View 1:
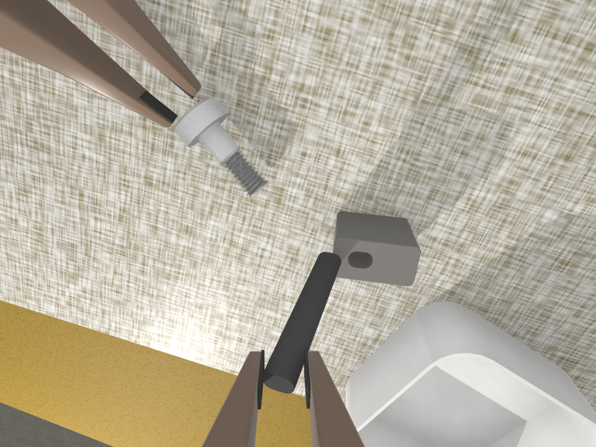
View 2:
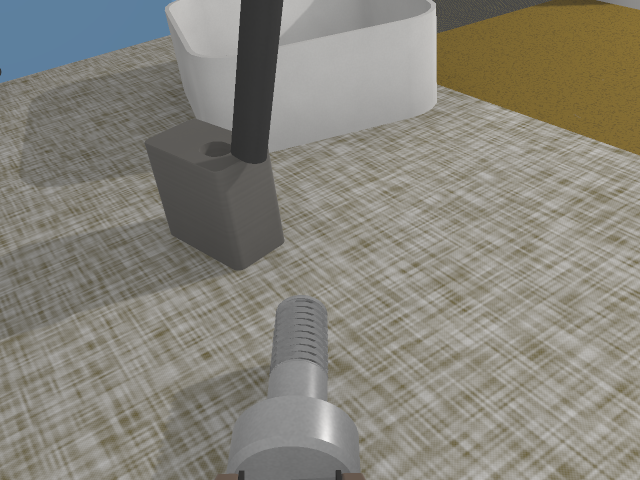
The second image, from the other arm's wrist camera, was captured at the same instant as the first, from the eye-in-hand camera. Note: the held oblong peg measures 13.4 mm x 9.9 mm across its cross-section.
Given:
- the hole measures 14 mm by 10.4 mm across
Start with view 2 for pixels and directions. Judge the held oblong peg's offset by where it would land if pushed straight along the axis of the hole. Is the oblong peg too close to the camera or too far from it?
Too close
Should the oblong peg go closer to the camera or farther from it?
Farther
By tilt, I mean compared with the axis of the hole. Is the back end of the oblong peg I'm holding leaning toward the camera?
Yes.
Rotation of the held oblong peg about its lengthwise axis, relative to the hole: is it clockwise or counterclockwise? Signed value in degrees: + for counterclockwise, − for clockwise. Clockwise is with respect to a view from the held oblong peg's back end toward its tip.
3
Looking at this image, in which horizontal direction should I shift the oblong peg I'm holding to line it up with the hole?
To the left.
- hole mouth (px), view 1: (360, 260)
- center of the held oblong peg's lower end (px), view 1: (329, 259)
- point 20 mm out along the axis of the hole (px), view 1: (361, 279)
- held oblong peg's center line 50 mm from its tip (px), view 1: (301, 326)
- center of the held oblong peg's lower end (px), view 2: (248, 154)
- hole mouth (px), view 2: (216, 148)
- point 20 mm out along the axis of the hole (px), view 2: (204, 96)
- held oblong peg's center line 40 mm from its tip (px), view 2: (258, 39)
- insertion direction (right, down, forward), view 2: [0.11, 0.82, 0.56]
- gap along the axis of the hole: 1.7 mm
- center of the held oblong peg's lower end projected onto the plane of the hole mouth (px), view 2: (249, 159)
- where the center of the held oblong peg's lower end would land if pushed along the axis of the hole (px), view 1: (329, 258)
